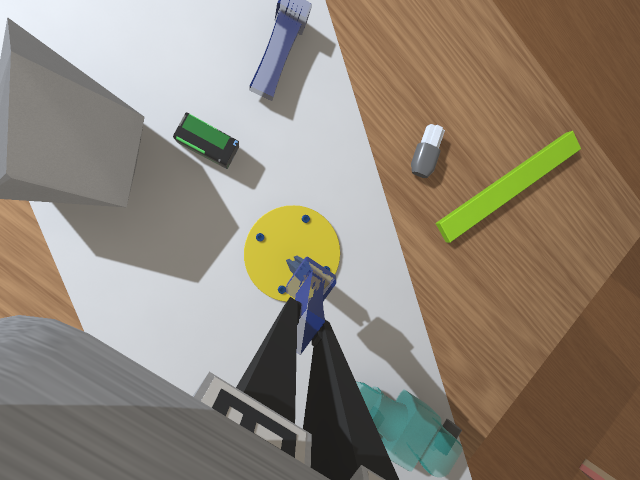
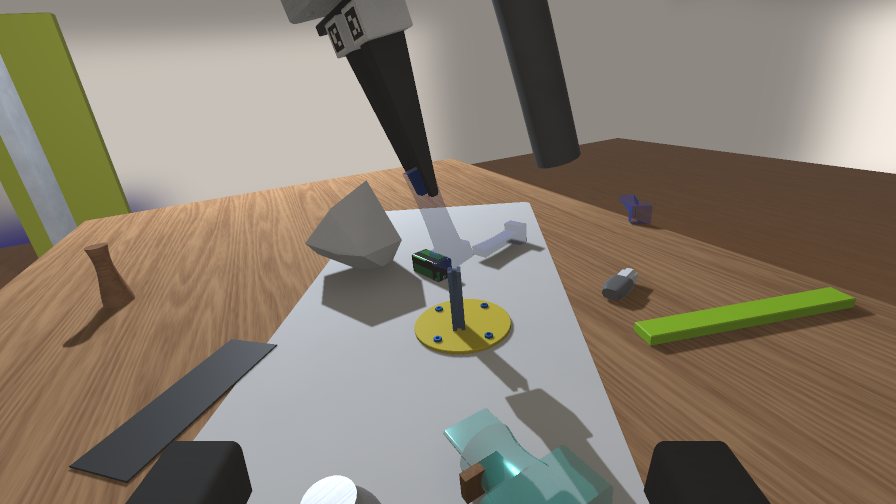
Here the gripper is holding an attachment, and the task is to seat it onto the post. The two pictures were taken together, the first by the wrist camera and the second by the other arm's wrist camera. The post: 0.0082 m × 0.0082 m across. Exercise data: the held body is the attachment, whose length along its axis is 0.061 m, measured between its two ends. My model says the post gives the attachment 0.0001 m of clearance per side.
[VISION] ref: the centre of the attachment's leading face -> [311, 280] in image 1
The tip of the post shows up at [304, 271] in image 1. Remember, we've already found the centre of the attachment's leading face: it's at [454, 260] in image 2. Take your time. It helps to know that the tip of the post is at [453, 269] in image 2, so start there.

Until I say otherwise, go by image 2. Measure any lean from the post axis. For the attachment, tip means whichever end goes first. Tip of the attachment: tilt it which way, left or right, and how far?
15.6° to the left

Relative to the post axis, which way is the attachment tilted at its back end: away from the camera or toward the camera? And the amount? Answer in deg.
toward, 1.3 degrees

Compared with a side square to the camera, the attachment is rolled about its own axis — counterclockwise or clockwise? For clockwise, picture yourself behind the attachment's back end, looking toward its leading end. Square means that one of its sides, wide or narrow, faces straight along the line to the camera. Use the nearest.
counterclockwise

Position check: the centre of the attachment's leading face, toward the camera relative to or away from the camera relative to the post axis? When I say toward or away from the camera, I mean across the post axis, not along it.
toward

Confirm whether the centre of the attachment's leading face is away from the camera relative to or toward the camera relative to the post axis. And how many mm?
toward, 4.1 mm

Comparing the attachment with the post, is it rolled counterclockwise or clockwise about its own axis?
counterclockwise

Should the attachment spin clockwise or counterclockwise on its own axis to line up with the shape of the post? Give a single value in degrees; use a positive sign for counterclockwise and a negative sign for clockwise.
-34.6
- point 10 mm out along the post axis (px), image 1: [308, 274]
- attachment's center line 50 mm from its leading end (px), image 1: [305, 319]
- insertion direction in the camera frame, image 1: [-0.22, -0.03, 0.97]
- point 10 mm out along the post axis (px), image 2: [452, 255]
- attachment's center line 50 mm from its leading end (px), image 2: [423, 186]
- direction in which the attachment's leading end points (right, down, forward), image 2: [0.35, 0.85, 0.39]
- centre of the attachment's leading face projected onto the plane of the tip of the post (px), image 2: [455, 272]
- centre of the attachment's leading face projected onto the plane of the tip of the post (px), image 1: [308, 278]

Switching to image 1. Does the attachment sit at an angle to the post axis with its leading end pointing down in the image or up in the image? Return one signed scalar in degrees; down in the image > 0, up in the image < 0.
-7.3

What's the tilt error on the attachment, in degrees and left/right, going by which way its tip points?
13.7° right
